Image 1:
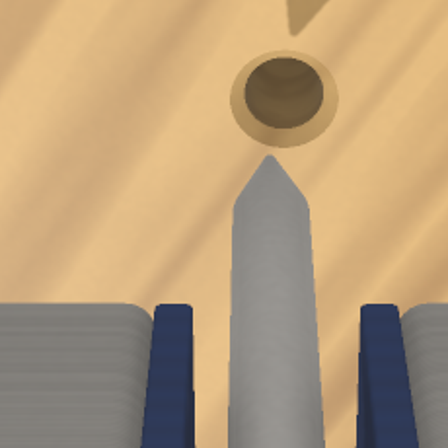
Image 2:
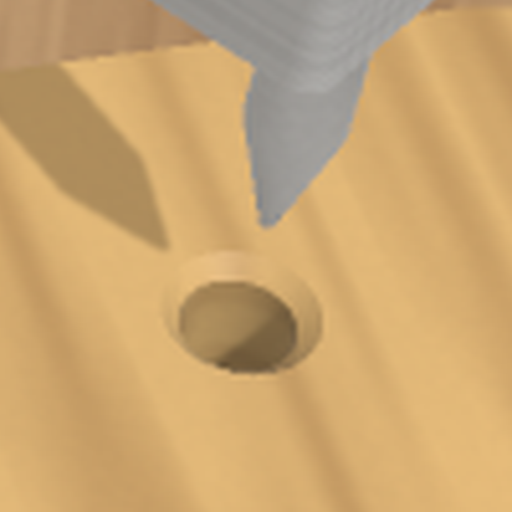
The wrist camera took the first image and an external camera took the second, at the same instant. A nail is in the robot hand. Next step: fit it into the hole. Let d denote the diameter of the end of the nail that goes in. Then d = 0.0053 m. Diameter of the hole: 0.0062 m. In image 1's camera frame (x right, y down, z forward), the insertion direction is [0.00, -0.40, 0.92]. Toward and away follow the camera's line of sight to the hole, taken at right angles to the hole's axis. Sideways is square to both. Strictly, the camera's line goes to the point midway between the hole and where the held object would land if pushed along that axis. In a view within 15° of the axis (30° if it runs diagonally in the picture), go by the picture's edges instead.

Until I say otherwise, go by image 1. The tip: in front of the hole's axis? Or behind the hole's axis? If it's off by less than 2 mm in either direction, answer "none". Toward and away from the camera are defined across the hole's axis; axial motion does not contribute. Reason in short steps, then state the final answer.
Image 1: tip at (269, 159), hole at (284, 99)
Image 2: tip at (267, 223), hole at (241, 312)
Let g be the gap along the axis, d the offset away from image 1's camera, and s the offset to the right in image 1
s ≈ -1.2 mm
In image 1 it looks 4.3 mm out along the axis: 0.44 g + 0.9 d + 0.01 s = 4.3
In image 2 it looks 4.8 mm out along the axis: 0.66 g - 0.3 d + 0.69 s = 4.8
Solving: g = 8.8 mm, d = 0.5 mm
Answer: none
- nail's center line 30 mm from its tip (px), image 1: (275, 411)
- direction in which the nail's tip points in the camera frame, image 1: [0.00, -0.40, 0.92]
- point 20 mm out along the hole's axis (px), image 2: (312, 58)
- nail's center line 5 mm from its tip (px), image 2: (285, 159)
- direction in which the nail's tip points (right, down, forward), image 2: [0.02, 0.65, 0.76]
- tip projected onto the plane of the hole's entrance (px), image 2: (236, 331)
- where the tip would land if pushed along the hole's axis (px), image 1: (268, 106)
